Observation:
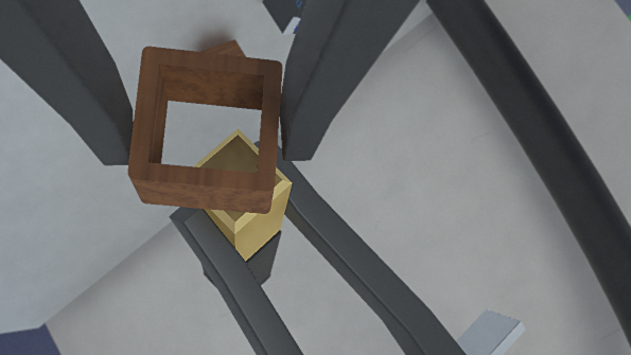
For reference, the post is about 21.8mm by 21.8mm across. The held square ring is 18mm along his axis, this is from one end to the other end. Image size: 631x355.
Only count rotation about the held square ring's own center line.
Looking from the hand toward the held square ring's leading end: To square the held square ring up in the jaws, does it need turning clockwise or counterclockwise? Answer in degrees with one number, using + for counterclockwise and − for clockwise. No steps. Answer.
7
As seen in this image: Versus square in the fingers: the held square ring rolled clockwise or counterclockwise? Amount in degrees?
Clockwise, 7°
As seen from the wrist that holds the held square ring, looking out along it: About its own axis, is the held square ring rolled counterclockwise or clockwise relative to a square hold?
Clockwise
